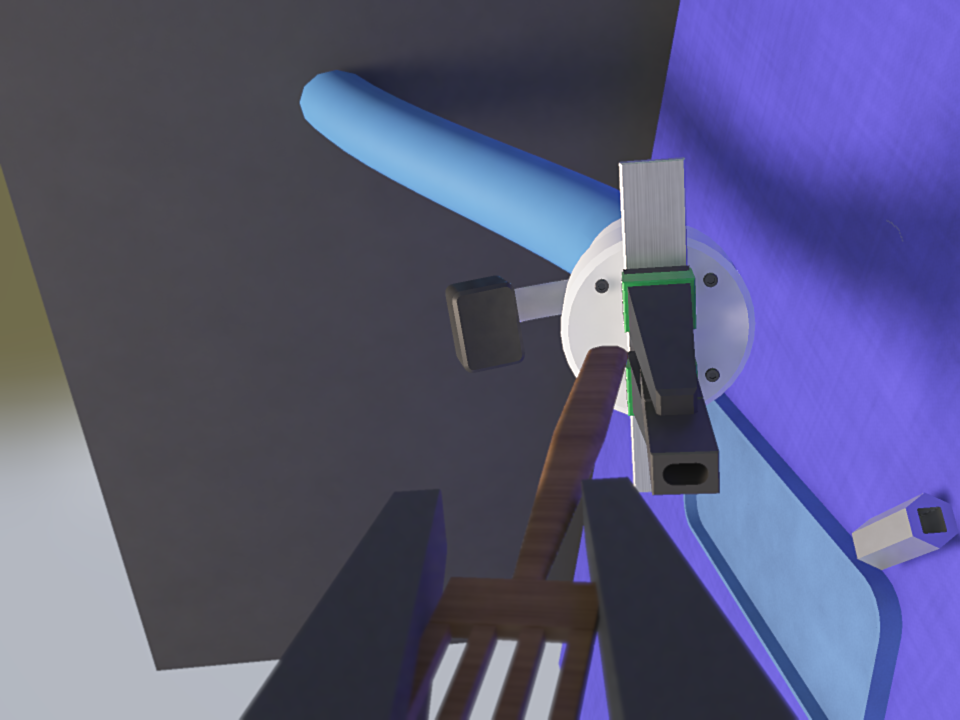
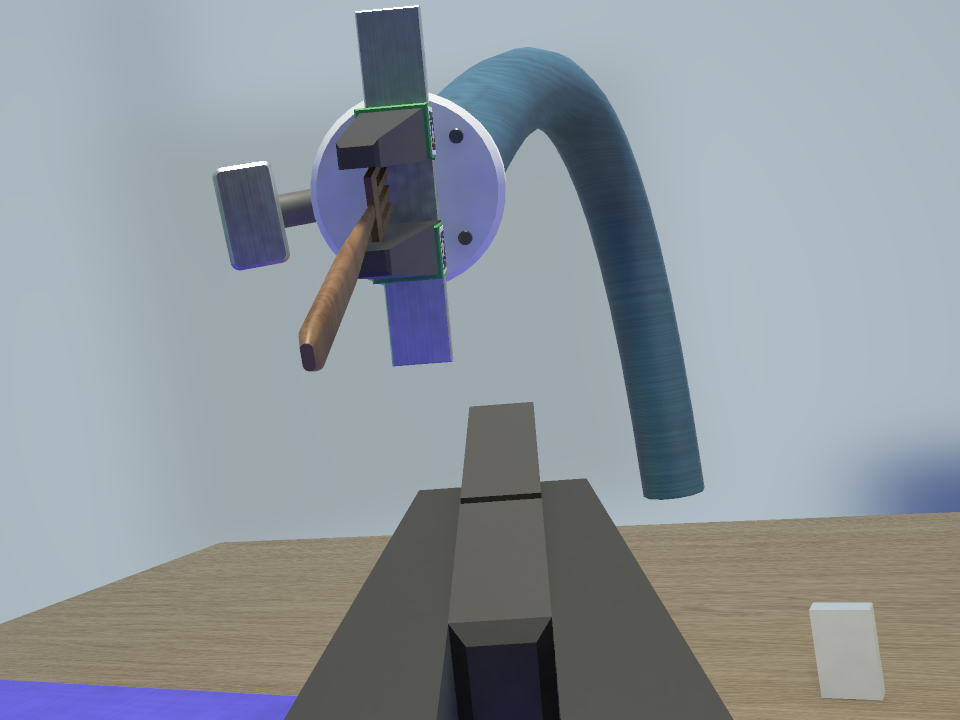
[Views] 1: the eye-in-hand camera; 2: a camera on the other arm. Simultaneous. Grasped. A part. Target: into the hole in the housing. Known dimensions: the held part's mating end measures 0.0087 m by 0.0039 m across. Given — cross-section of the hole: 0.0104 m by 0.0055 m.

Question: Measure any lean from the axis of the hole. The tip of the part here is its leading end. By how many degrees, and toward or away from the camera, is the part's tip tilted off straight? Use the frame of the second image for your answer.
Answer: 5.5 degrees, away from the camera.
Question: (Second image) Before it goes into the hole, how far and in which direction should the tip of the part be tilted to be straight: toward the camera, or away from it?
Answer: 5.5° toward the camera
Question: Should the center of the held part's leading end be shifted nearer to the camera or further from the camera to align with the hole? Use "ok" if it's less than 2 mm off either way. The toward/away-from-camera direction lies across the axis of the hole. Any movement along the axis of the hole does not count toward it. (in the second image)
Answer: Further
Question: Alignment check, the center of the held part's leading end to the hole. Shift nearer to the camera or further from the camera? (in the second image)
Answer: Further
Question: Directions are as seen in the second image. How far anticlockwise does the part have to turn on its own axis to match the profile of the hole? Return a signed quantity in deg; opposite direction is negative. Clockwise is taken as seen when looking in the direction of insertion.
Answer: 0.0
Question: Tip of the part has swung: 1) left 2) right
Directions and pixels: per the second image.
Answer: 2
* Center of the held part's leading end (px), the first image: (609, 350)
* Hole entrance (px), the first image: (685, 474)
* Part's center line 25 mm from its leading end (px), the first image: (596, 387)
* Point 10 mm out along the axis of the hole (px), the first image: (689, 492)
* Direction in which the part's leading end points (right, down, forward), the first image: [0.22, -0.29, 0.93]
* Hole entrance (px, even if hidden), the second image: (505, 446)
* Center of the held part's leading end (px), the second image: (307, 357)
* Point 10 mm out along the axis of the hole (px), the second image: (505, 425)
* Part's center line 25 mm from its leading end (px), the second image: (329, 308)
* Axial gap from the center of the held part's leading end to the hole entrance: 8.3 mm
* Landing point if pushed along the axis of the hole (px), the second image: (298, 372)
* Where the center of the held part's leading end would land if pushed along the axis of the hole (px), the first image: (609, 340)
